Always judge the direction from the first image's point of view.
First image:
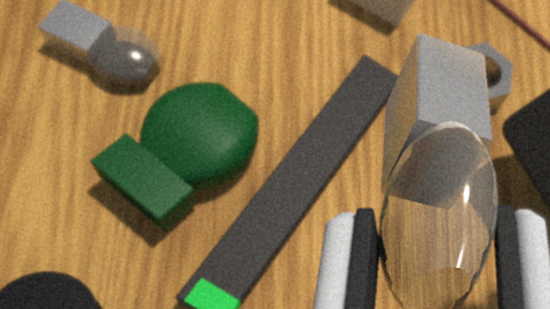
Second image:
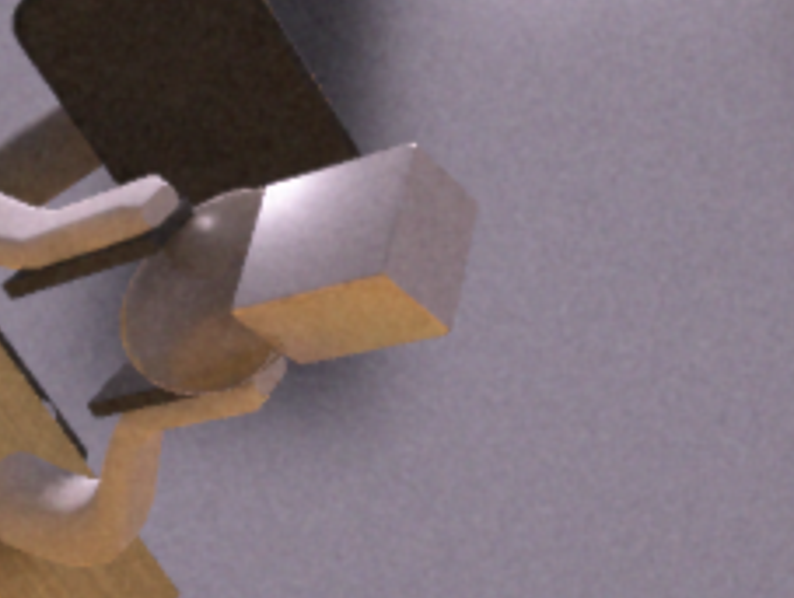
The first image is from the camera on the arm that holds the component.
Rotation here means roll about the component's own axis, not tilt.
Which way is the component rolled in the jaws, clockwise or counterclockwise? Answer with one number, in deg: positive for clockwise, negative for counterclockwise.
24
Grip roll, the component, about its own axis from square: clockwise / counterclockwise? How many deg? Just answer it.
Clockwise, 24 deg
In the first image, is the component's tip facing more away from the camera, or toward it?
Away
